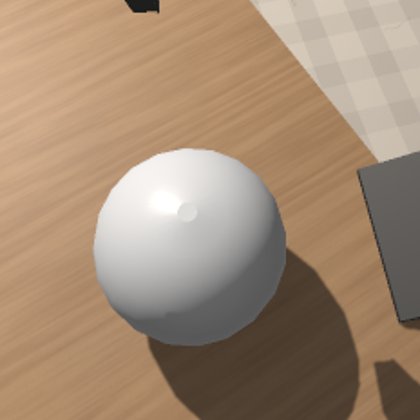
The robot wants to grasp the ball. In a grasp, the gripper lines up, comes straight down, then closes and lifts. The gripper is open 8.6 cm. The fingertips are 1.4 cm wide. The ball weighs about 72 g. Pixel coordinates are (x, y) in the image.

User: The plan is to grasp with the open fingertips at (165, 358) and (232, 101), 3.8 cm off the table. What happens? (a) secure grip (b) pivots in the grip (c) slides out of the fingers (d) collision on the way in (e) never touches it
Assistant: a
